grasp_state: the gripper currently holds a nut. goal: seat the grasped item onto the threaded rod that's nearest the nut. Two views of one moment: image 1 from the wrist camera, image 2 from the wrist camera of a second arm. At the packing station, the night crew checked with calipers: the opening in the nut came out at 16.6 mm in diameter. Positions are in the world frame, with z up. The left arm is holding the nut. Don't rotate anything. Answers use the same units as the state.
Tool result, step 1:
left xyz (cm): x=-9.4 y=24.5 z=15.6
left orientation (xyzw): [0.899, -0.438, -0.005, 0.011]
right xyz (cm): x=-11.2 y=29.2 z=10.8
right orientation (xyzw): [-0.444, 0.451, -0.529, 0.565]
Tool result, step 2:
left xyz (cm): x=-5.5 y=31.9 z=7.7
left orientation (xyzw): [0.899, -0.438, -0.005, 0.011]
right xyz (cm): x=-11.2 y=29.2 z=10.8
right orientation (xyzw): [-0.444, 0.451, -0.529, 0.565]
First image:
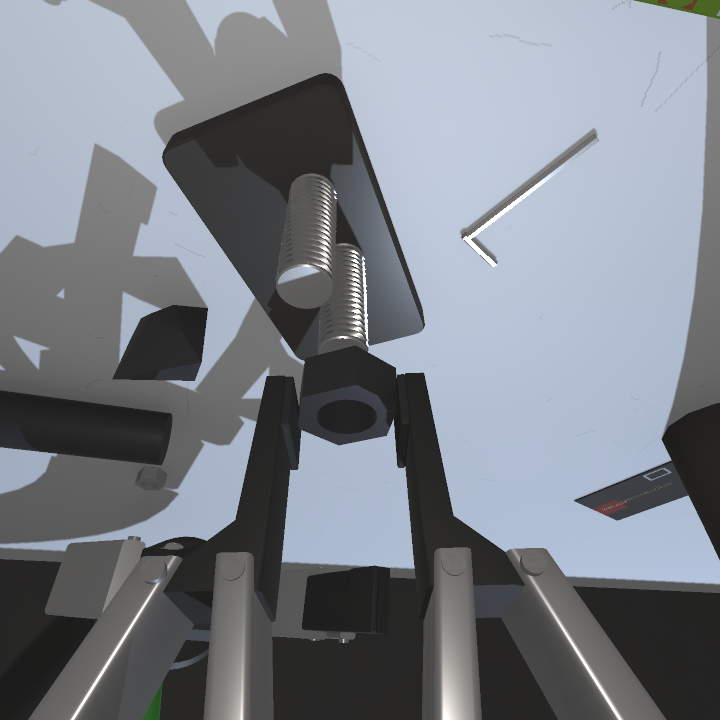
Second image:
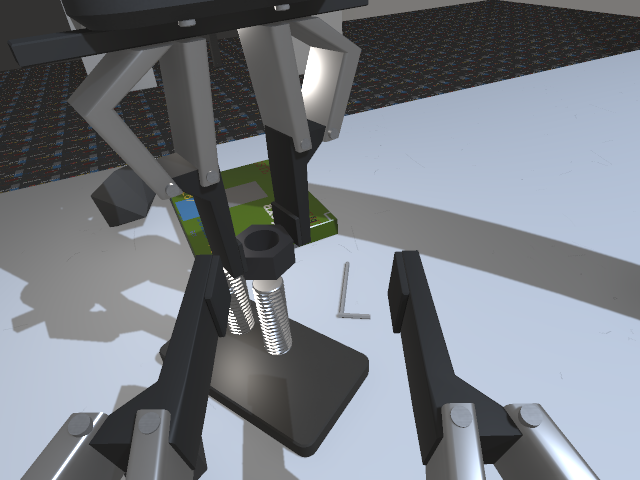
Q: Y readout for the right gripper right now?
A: 29.2

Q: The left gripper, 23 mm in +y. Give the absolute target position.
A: x=-5.5 y=34.2 z=7.7

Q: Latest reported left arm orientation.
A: [0.899, -0.438, -0.005, 0.011]

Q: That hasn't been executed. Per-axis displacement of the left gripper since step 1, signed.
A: x=3.9 y=7.4 z=-7.9
